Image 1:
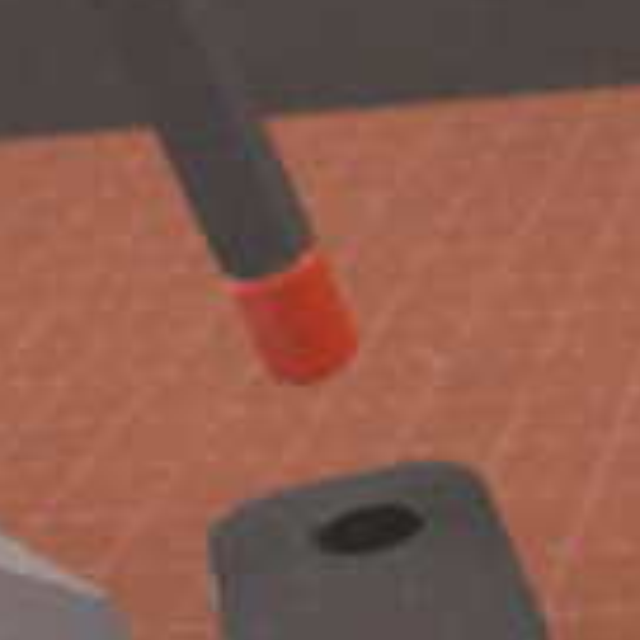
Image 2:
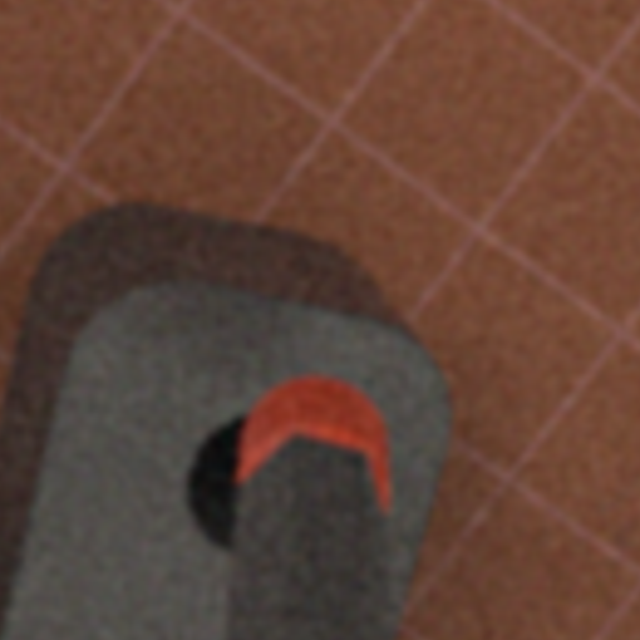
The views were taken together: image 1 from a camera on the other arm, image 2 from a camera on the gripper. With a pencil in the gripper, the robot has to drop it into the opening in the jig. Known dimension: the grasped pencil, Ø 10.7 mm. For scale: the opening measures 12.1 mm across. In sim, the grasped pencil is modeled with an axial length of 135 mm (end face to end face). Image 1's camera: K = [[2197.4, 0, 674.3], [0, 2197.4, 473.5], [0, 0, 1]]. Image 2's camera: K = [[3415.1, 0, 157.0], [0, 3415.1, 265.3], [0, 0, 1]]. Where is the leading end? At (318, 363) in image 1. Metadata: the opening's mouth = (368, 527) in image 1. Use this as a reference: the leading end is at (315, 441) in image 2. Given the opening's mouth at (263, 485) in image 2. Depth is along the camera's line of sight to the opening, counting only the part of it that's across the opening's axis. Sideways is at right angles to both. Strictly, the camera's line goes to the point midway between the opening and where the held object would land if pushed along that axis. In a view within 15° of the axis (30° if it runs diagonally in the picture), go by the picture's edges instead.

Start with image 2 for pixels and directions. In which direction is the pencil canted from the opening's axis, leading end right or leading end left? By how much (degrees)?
9.8 degrees right
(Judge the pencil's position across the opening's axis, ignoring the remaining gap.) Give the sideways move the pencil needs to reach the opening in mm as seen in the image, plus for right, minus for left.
-5 mm
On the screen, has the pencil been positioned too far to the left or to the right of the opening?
It has been positioned too far to the right.
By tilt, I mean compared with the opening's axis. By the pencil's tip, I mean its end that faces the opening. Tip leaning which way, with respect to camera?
Away from the camera.
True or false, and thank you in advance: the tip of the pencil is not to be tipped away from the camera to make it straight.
True
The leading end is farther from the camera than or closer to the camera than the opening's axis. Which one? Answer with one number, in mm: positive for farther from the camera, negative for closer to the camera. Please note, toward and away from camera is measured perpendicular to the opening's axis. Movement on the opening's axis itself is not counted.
-7
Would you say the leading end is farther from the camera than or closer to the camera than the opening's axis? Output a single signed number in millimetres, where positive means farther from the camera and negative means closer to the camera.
-7
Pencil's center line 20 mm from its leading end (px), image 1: (245, 205)
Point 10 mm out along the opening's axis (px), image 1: (350, 445)
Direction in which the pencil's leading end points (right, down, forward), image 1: [0.30, 0.81, 0.50]
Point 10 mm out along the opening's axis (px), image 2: (285, 527)
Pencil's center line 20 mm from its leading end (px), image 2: (312, 531)
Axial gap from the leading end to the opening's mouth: 17 mm
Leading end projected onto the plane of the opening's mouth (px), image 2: (276, 376)
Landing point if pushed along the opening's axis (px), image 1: (347, 496)
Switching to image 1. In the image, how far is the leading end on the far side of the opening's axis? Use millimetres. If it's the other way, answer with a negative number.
9
